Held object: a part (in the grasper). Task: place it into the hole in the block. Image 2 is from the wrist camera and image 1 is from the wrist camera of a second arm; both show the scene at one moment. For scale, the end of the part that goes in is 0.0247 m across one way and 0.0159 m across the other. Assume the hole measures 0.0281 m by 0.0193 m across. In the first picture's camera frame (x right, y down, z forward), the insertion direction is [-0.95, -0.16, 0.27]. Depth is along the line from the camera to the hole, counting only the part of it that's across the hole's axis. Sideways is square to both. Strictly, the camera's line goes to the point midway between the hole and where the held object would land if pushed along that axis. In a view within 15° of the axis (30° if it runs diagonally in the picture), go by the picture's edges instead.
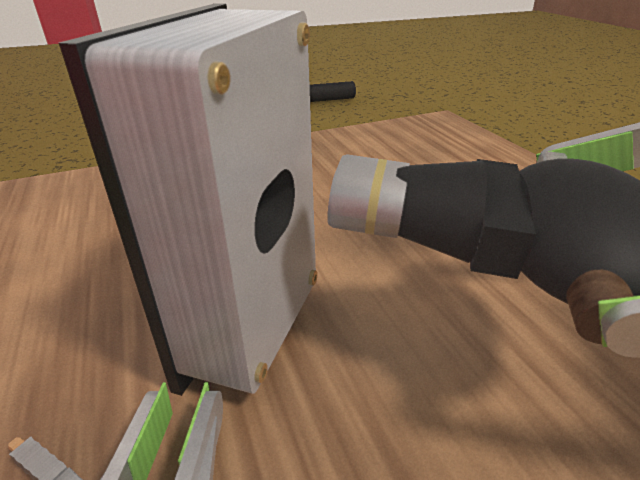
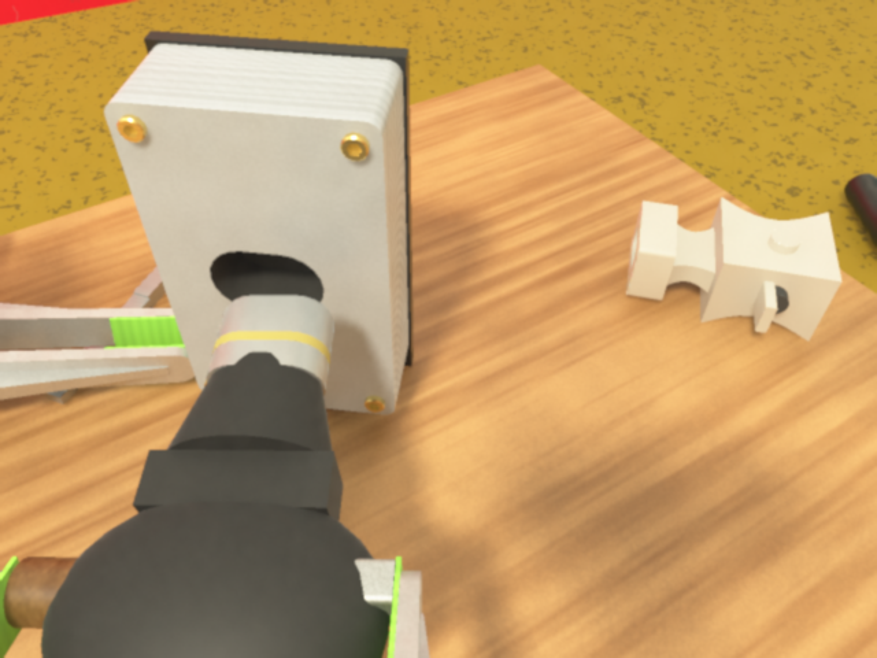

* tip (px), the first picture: (336, 189)
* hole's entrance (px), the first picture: (276, 210)
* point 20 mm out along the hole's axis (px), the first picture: (345, 221)
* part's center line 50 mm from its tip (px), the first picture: (524, 218)
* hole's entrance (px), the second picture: (266, 283)
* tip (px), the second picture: (280, 317)
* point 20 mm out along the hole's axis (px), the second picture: (241, 344)
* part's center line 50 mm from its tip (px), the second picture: (236, 532)
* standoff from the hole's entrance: 15 mm
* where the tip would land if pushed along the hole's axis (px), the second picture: (297, 272)
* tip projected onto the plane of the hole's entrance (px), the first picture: (286, 182)
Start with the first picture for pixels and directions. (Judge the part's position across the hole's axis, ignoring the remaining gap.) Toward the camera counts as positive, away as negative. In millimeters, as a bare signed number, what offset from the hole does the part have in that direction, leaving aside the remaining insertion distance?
-5
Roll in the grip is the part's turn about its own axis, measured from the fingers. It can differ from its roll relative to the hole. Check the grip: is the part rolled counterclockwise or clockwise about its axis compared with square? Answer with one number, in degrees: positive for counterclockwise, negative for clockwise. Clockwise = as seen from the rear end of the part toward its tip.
1
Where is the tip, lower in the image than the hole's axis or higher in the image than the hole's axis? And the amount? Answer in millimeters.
higher, 8 mm
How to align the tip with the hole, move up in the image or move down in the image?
down
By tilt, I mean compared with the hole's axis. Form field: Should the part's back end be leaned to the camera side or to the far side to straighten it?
The back end should be leaned 7° to the camera side.
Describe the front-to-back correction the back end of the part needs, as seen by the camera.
Leaning toward the camera
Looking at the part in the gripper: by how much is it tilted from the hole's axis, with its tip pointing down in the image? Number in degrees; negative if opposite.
-1
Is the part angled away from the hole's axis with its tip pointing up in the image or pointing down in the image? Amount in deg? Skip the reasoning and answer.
up, 1 degree
